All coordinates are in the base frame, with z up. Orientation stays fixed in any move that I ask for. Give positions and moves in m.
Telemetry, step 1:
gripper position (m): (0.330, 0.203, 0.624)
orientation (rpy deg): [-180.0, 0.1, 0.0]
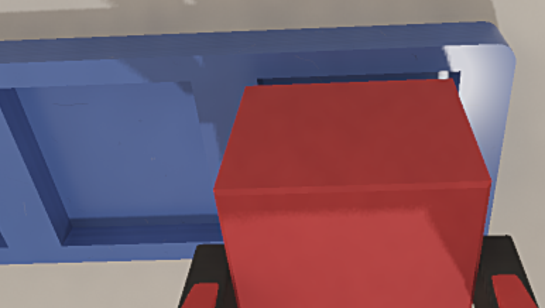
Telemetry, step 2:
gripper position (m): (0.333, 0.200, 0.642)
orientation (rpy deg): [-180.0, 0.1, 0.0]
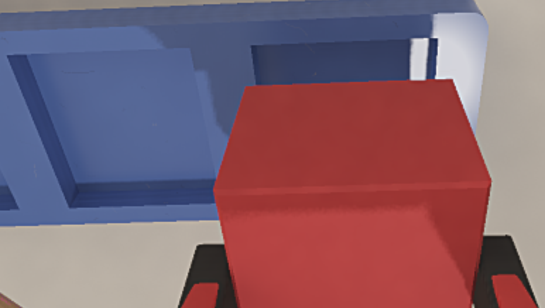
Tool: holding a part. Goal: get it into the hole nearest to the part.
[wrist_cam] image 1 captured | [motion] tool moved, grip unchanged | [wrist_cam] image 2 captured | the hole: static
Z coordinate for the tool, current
0.642 m
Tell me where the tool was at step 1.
(0.330, 0.203, 0.624)
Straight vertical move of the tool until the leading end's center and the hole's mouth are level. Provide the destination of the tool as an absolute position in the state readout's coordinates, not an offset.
(0.333, 0.200, 0.617)
